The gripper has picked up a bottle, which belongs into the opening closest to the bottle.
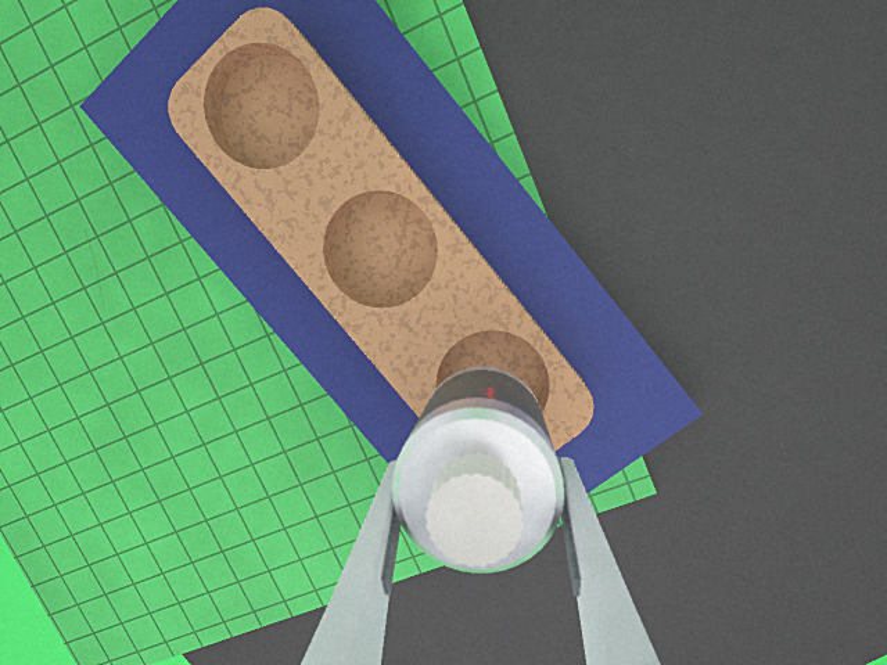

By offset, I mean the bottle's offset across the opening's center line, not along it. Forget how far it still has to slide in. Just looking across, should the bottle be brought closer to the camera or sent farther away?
closer
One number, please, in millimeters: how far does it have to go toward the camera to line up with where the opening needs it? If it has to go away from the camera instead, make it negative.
+8 mm
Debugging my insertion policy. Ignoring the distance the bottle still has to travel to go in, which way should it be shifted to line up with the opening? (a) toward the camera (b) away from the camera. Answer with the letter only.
a
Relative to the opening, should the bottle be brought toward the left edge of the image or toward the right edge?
It should be brought toward the right edge.
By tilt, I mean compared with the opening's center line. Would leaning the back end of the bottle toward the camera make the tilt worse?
Yes
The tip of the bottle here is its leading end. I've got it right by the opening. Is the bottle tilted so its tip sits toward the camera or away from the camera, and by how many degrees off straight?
Tip away from the camera, 4°
